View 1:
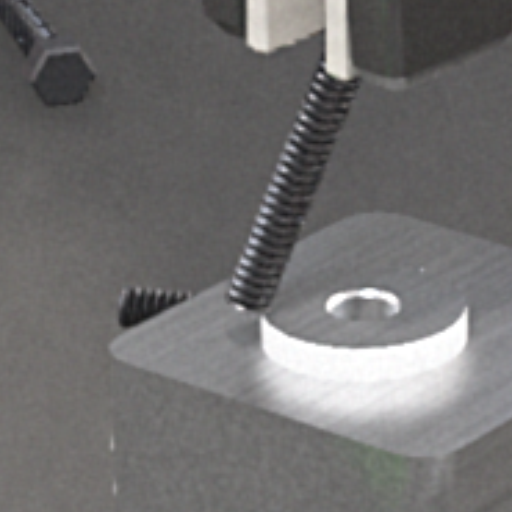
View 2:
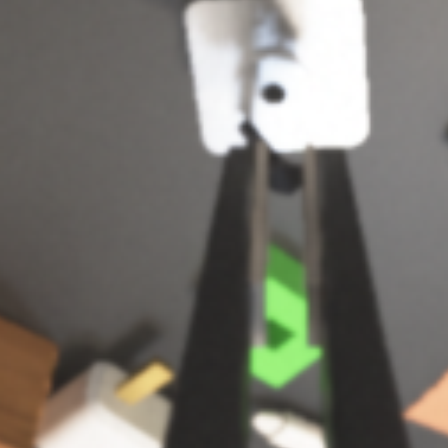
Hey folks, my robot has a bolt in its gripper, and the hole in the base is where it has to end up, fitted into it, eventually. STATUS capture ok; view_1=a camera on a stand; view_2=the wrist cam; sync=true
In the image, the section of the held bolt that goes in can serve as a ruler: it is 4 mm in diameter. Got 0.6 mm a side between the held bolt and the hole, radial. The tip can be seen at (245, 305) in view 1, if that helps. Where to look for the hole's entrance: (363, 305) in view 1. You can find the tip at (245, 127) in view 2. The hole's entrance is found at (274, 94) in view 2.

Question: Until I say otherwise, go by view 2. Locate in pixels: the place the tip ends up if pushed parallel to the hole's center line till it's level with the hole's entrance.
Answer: (245, 125)
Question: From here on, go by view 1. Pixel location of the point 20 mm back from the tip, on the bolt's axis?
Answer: (331, 91)
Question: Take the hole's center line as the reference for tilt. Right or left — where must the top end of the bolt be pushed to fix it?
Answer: It must be pushed to the left.
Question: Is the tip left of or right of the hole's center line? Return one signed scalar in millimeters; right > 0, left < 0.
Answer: -9.5
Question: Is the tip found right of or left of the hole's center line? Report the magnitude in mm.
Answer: Left, 9.5 mm
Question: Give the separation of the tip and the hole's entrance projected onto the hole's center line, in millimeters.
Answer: 0.8 mm
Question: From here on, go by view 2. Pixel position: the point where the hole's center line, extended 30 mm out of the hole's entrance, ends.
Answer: (272, 177)
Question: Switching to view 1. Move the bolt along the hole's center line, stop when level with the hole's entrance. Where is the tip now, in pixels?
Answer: (246, 314)
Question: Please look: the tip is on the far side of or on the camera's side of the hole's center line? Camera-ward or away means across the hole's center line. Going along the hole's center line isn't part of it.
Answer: Camera's side
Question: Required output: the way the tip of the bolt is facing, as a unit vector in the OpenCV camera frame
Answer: [-0.37, 0.88, 0.31]
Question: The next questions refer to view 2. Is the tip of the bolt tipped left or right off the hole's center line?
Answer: Left
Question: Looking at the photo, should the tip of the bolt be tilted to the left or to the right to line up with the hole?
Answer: To the right.
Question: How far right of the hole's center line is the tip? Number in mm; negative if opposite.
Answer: -5.6
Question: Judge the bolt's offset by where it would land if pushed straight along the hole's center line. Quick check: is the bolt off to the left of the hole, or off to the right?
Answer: It's off to the left.
